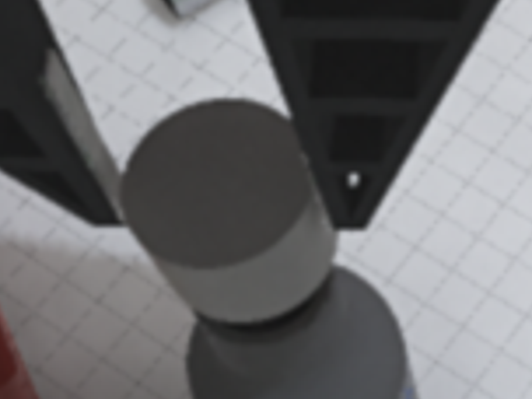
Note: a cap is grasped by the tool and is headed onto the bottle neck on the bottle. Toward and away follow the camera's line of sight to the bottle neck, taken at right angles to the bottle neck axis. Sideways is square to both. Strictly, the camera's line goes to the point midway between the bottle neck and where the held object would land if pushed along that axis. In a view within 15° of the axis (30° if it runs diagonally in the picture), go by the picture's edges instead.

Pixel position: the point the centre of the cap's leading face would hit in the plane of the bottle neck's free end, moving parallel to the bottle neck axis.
(264, 273)

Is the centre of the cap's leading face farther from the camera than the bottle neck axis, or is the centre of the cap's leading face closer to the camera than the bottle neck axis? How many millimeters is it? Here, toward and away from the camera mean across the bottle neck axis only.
Farther, 1 mm

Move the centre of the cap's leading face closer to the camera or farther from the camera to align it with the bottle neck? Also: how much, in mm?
Closer, 1 mm

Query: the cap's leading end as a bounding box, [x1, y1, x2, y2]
[161, 162, 339, 322]

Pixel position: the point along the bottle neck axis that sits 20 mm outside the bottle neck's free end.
(230, 214)

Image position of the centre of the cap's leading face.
(250, 240)

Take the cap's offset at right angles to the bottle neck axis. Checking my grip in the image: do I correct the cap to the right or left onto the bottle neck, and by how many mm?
Left, 1 mm

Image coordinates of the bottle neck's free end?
(259, 278)

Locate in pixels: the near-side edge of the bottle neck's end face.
(285, 336)

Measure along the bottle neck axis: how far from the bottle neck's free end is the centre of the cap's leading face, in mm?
11 mm
